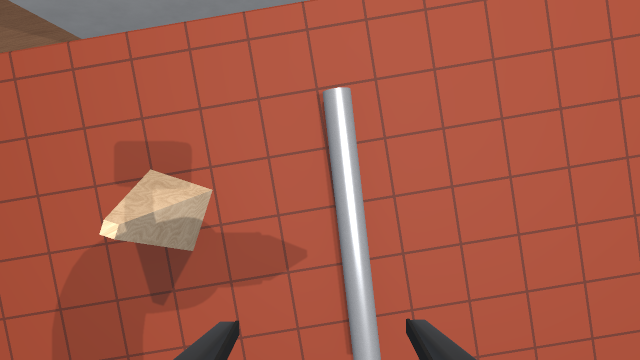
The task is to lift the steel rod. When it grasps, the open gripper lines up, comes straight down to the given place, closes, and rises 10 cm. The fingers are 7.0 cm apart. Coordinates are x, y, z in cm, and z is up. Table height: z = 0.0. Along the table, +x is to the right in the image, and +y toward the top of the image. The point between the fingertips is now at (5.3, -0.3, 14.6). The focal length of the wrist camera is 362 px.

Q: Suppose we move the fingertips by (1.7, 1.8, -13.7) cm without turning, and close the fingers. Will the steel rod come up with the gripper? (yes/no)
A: yes

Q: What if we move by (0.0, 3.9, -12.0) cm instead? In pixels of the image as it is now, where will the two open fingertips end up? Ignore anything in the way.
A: (275, 204) and (368, 203)

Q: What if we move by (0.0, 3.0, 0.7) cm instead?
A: (235, 259) and (410, 258)

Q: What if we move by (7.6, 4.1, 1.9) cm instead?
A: (435, 239) and (629, 237)

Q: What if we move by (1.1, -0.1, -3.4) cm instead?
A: (276, 299) and (411, 298)
